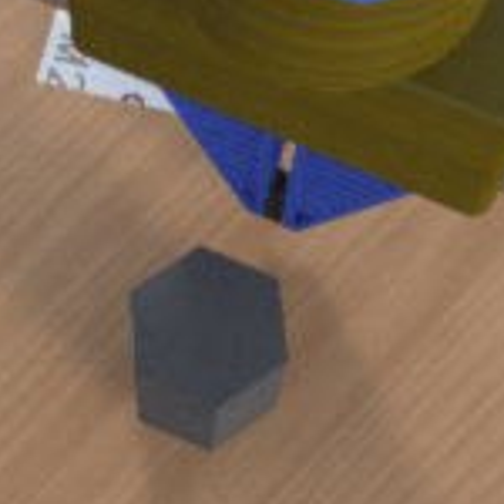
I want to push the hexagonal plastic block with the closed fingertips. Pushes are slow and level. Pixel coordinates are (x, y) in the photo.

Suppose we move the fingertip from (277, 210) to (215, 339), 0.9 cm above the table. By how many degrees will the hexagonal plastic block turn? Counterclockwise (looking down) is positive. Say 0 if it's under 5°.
0
